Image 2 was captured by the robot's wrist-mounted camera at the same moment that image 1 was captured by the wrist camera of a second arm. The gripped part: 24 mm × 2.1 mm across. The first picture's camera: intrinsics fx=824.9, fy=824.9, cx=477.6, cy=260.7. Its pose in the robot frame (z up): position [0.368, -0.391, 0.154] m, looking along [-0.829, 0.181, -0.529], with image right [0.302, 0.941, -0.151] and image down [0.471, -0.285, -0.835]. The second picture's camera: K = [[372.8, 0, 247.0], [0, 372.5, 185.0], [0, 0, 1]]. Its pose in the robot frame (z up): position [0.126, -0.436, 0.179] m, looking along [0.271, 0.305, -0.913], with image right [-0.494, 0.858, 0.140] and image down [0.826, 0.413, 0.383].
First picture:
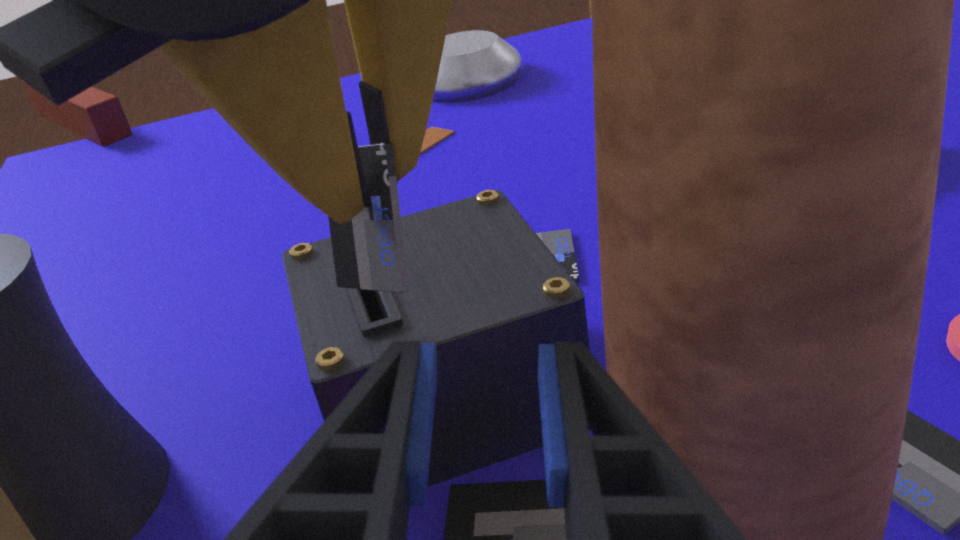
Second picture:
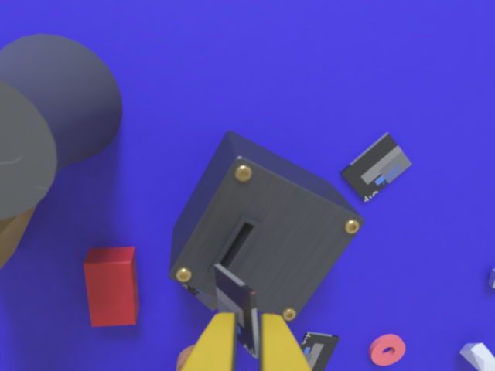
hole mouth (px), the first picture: (368, 290)
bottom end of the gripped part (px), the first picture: (371, 289)
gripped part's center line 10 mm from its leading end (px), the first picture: (366, 245)
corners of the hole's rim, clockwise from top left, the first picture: (351, 267), (367, 263), (388, 315), (370, 321)
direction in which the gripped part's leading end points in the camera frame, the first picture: [0.10, 0.98, 0.14]
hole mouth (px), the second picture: (234, 249)
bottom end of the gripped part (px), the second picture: (218, 291)
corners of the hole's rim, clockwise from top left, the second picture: (245, 223), (254, 227), (224, 274), (215, 271)
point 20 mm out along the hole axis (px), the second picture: (240, 278)
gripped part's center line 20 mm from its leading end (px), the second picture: (239, 311)
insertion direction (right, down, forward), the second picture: [-0.14, -0.38, 0.91]
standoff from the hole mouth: 9.9 mm
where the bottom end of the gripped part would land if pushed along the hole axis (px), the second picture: (217, 277)
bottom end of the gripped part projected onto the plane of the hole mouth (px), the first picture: (381, 324)

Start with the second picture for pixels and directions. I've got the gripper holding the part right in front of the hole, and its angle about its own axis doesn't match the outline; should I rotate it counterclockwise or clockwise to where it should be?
Rotate it 30.2° clockwise.

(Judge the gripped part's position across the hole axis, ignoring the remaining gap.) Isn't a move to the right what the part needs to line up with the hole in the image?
Yes

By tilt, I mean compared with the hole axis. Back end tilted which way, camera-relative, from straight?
Toward the camera.

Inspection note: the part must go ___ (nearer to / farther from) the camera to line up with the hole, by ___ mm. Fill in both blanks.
Nearer to, 12.4 mm

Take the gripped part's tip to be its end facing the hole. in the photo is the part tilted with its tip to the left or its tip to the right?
left

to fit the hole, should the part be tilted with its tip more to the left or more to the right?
right

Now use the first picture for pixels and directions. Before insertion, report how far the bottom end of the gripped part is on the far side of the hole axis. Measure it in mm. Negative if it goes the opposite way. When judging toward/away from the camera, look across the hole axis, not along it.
-15.4

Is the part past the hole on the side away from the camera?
No
